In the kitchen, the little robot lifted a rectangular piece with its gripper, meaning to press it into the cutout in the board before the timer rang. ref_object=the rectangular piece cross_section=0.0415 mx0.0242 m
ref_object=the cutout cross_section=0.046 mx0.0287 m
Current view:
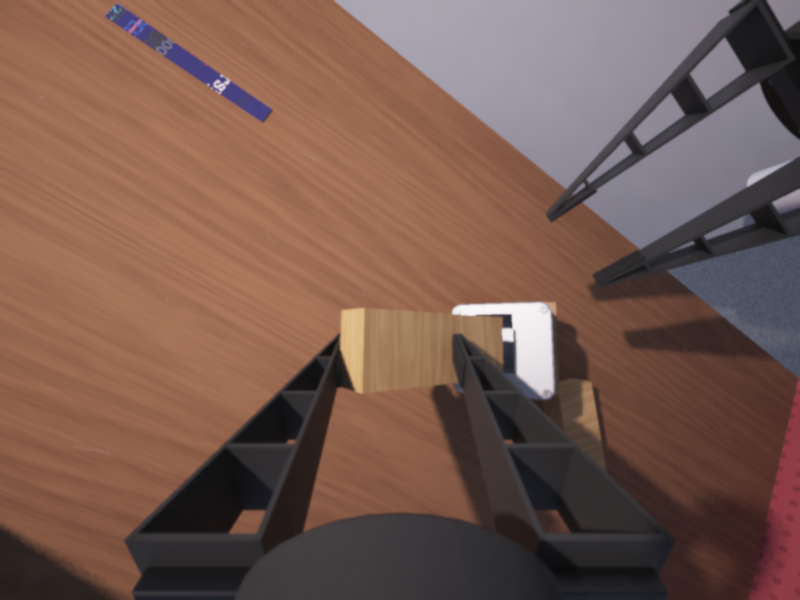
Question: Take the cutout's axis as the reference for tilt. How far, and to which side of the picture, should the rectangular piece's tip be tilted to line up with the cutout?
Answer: 28° to the left
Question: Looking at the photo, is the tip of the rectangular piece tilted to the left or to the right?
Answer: To the right.
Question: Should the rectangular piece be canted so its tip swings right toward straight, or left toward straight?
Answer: Left
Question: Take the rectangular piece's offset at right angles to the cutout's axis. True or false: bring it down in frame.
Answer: False
